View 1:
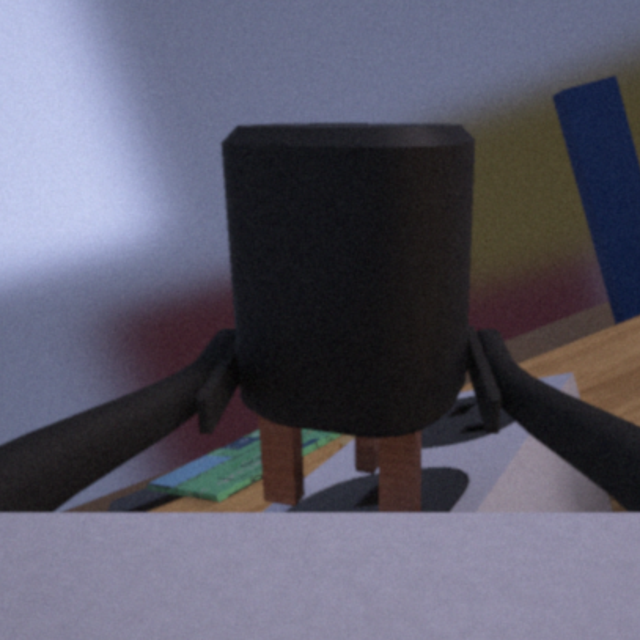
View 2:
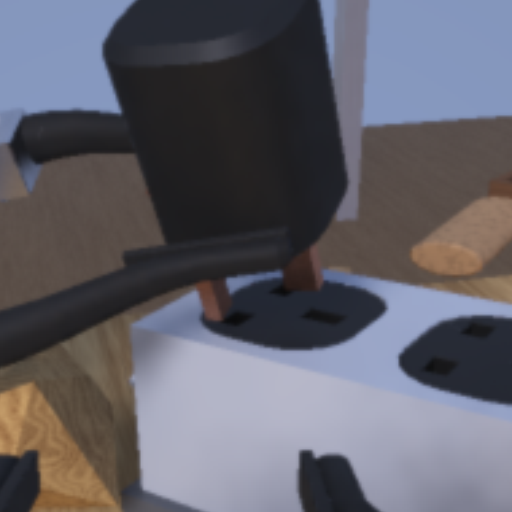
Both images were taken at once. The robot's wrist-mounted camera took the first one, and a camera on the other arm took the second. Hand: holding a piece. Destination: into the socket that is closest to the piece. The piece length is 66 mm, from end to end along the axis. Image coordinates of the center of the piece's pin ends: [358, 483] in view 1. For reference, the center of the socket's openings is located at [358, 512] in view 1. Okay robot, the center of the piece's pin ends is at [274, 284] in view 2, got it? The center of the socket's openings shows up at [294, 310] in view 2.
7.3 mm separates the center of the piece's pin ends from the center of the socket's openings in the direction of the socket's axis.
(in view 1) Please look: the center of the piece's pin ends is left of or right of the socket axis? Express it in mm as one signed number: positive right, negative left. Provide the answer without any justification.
2

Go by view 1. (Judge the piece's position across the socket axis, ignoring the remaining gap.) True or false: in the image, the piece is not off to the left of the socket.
True

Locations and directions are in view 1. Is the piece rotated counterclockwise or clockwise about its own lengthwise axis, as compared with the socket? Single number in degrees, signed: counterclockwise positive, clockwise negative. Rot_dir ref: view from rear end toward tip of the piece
9

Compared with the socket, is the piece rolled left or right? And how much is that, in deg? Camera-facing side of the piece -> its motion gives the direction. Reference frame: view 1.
Right, 9°
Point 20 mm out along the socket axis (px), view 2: [296, 227]
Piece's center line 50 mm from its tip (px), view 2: [224, 80]

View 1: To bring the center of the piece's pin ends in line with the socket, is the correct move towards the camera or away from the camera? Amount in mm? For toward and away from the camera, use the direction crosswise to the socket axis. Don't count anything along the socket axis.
Away, 5 mm
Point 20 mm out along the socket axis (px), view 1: [326, 419]
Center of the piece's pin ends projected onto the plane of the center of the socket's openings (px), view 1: [370, 517]

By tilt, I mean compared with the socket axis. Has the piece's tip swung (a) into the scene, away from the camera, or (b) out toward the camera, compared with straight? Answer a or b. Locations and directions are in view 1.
a

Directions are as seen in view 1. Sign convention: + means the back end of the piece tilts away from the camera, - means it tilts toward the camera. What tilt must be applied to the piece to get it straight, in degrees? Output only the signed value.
+14
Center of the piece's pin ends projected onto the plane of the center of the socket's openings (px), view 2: [274, 314]

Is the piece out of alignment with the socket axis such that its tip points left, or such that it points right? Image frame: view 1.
Left
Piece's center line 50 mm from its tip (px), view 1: [354, 221]
